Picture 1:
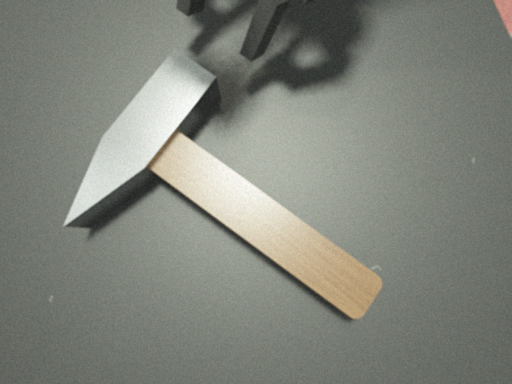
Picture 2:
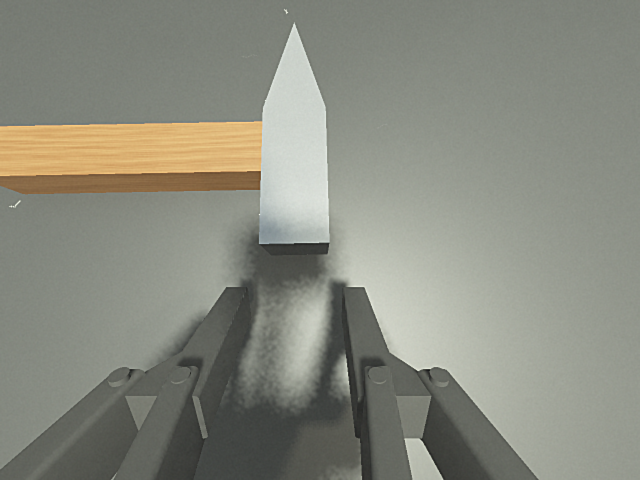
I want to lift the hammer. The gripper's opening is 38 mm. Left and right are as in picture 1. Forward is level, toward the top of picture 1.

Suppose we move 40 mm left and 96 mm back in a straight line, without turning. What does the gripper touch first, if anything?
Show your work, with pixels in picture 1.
Path of the gripper's tip: (220, 31) to (145, 192)
Height above the table: 29 mm to 29 mm
After 25 mm, a finger hits the hammer at (176, 50).
Answer: The hammer
